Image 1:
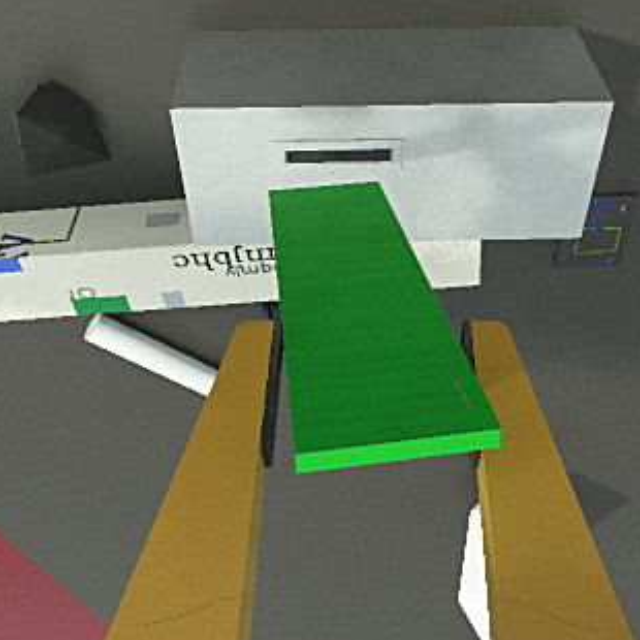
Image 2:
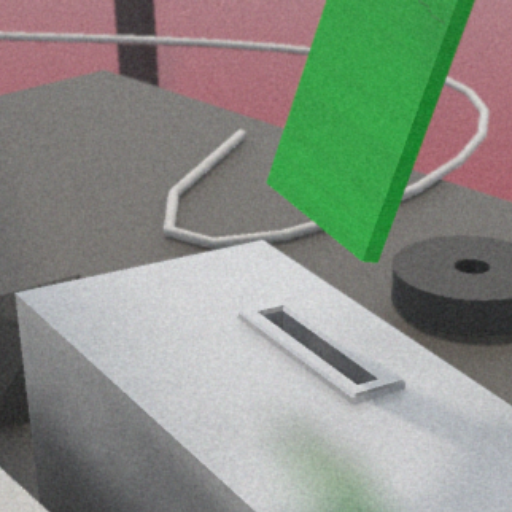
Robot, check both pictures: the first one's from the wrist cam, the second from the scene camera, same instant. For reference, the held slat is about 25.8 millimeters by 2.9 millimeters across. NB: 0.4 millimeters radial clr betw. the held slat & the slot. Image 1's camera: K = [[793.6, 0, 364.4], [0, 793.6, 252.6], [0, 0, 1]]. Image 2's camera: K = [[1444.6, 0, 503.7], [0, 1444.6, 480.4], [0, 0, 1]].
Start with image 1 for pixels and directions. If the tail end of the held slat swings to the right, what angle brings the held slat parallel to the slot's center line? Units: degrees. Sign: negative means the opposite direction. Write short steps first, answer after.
Tip at (324, 191)
50 mm back along its center line: (351, 285)
If it were straight, that would be at (324, 354)
The difference has a component of 28.0 px to the right
At about 5.52 px/mm, that's 28.0 / 5.52 = 5.1 mm
Its tail end leans asin(5.1 / 50) = 6° that way, so its tip points to the left
Answer: -6
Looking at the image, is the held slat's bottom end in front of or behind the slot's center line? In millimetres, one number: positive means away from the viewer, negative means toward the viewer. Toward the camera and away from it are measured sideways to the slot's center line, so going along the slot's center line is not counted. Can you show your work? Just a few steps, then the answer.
Image 1: tip at (324, 191), slot at (339, 157)
Image 2: tip at (320, 222), slot at (318, 343)
Let g be the gap along the axis, d the offset away from image 1's camera, and s the offset to the right in image 1
s ≈ -3.7 mm
In image 1 it looks 7.7 mm out along the axis: 0.57 g + 0.82 d + 0.01 s = 7.7
In image 2 it looks 17.2 mm out along the axis: 0.89 g - 0.23 d - 0.38 s = 17.2
Solving: g = 17.1 mm, d = -2.5 mm
Answer: -2.5
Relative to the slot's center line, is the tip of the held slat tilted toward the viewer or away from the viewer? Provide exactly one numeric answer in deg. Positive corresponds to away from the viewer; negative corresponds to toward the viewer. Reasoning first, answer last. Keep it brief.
Tip at (324, 191)
50 mm back along its center line: (351, 285)
If it were straight, that would be at (324, 354)
The difference has a component of 57.9 px toward the viewer
At about 3.81 px/mm, that's 57.9 / 3.81 = 15.2 mm
Its tail end leans asin(15.2 / 50) = 18° that way, so its tip points away from the viewer
Answer: 18
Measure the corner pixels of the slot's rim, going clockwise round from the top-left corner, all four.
(285, 152), (391, 150), (391, 162), (286, 164)
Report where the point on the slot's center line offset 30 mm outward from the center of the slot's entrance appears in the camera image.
(341, 234)
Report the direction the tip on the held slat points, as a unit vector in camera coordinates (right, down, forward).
[-0.14, -0.40, 0.90]
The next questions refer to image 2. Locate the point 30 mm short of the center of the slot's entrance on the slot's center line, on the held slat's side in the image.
(319, 145)
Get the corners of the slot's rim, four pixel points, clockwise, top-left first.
(261, 312), (282, 307), (380, 376), (358, 382)
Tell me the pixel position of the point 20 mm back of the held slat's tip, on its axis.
(366, 90)
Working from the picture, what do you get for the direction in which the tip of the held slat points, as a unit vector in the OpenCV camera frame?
[-0.37, 0.84, 0.40]
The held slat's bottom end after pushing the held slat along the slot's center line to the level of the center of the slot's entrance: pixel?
(319, 329)
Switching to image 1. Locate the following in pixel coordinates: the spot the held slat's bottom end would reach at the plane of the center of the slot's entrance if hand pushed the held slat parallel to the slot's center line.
(324, 149)
